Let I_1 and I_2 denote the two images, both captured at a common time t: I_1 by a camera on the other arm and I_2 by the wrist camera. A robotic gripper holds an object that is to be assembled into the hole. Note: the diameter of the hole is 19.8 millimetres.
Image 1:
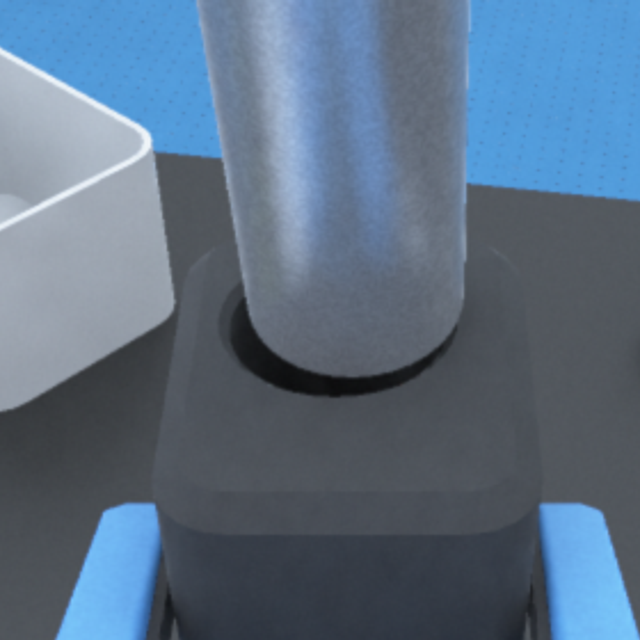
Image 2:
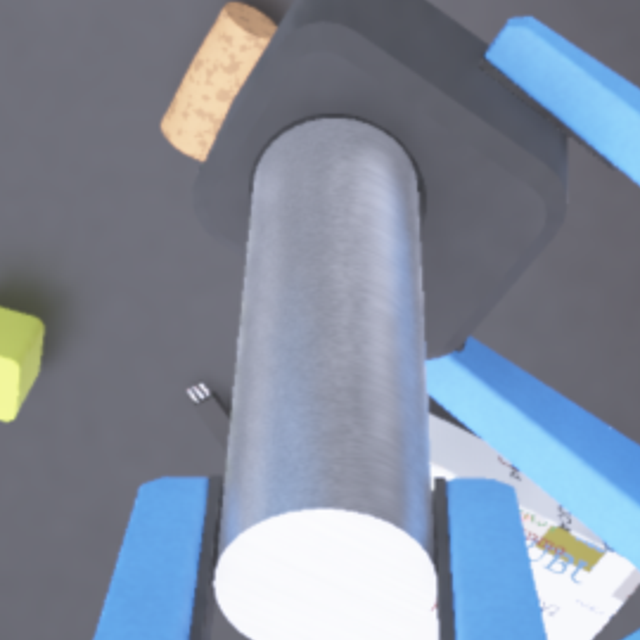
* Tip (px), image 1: [355, 294]
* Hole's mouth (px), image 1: [338, 318]
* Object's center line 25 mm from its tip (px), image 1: [338, 57]
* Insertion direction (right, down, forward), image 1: [0.00, 0.68, 0.74]
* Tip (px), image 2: [335, 192]
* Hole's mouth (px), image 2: [337, 199]
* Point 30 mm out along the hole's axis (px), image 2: [300, 329]
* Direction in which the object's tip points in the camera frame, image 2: [0.00, -0.72, 0.69]
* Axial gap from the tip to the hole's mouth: 2 mm
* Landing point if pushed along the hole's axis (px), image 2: [337, 185]
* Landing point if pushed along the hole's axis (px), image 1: [356, 311]

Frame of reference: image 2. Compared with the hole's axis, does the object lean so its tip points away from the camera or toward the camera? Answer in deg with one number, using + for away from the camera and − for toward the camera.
-4.5

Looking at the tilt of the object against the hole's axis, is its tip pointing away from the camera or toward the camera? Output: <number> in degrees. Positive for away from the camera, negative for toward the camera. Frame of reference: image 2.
-4.5

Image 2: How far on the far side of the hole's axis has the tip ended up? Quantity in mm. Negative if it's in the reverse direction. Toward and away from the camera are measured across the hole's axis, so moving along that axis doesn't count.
-2

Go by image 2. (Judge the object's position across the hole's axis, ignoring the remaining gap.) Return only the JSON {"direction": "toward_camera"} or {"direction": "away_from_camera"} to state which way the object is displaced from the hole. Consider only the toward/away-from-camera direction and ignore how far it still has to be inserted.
{"direction": "toward_camera"}

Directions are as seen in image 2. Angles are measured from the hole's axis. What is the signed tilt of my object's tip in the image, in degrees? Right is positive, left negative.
-8.1°

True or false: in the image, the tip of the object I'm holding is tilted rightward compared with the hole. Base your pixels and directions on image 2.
False

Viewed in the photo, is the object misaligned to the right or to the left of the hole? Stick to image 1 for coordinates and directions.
Right

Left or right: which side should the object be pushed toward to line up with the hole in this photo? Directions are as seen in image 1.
left
